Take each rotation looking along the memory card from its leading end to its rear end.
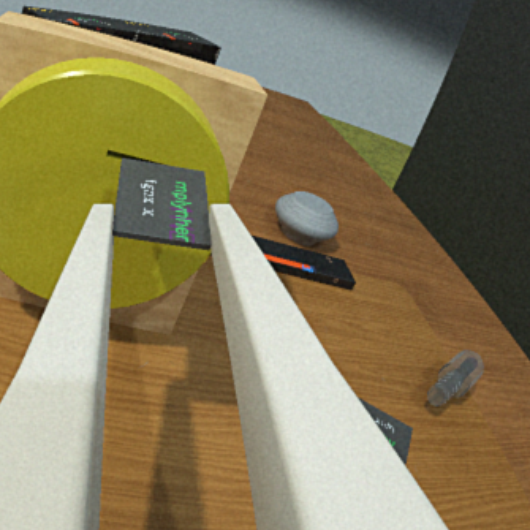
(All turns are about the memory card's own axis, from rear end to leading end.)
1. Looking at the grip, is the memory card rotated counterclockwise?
yes
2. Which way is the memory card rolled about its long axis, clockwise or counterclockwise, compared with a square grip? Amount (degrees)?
9° counterclockwise
